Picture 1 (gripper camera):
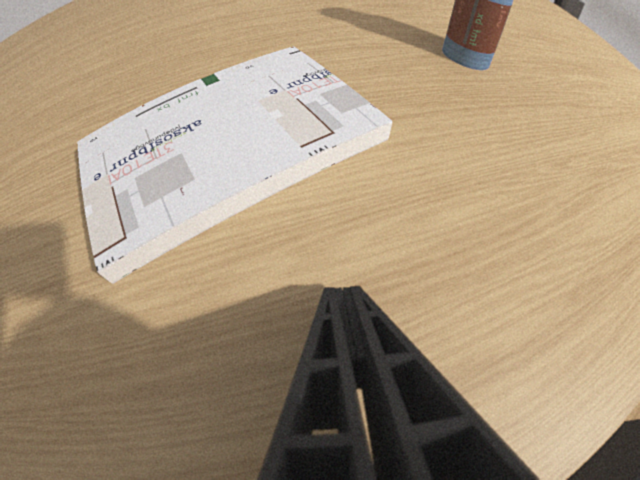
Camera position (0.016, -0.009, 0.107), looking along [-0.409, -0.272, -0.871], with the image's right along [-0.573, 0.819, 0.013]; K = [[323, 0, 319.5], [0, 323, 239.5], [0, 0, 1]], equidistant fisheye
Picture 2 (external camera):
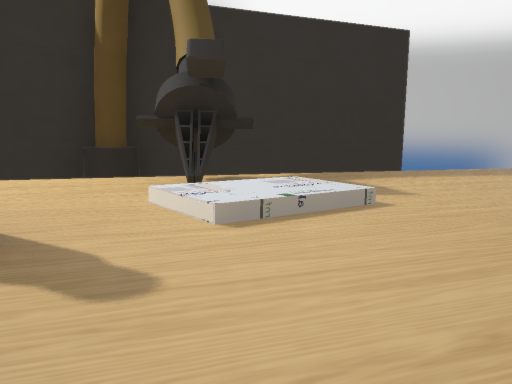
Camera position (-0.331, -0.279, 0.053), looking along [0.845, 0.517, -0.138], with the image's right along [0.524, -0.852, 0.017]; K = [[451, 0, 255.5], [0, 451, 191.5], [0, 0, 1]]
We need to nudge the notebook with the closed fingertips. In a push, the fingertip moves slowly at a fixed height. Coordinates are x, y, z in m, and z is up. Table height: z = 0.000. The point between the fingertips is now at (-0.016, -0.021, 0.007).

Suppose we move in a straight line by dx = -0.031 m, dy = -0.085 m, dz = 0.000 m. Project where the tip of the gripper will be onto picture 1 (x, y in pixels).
(222, 142)

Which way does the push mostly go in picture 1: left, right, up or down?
up

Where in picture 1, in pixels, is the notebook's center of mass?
(215, 132)

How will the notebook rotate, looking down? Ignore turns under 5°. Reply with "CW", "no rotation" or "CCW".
no rotation
